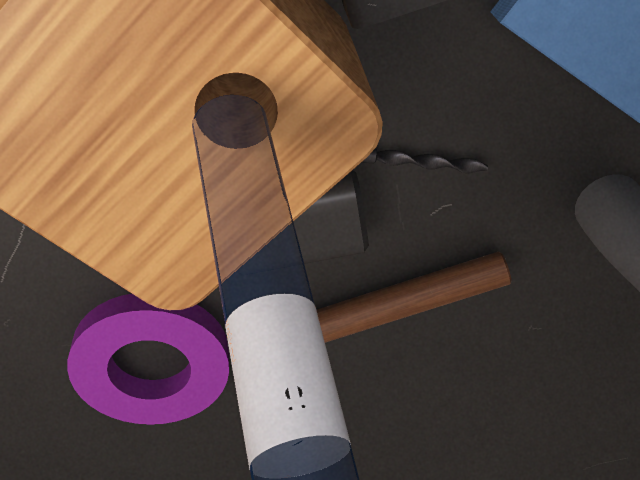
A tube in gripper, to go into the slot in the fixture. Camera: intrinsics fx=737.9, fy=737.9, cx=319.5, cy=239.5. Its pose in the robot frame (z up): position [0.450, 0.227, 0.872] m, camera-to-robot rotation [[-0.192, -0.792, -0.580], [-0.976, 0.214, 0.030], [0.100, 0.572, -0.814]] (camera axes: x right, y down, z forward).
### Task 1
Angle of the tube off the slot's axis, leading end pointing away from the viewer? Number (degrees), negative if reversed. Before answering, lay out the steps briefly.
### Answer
If it were straight, the tube would be seen about 26° from end-on
It's seen about 44° from end-on
Its rear end leans 44 - 26 = 18° away from the viewer, so its leading end points toward the viewer
Answer: -18
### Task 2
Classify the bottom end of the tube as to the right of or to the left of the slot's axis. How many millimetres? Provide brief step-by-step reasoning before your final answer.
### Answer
Leading end at (229, 120), slot at (236, 111)
Gap along the axis ≈ 4.4 mm
Pushed straight in, it lands at (229, 111)
Its miss has a component of 7.3 px to the left
Scale that way ≈ 4.6 px/mm
Offset = 7.3 / 4.6 = 1.6 mm
Answer: left, 1.6 mm
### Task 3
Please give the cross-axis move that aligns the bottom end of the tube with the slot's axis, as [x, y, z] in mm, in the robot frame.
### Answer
[-0.5, -1.5, 0.0]
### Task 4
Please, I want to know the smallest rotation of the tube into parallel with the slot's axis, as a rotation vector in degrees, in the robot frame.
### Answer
[-4, 19, 0]
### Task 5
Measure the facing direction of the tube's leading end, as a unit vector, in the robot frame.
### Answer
[0.33, 0.06, -0.94]
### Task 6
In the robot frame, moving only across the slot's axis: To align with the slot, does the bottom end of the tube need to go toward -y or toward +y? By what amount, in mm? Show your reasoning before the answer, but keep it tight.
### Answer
Move to the right ≈ 1.6 mm, along [-0.25, -0.97, 0.00]
Move away from the viewer ≈ 0.1 mm, along [-0.97, 0.25, 0.00]
y: 1.6 × -0.97 + 0.1 × 0.25 = -1.5 mm
Answer: -y, 1.5 mm
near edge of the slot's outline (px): (236, 72)
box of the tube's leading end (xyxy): [195, 94, 261, 144]
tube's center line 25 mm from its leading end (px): (247, 209)
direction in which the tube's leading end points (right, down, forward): [-0.22, -0.79, 0.58]
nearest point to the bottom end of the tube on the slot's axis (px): (236, 120)
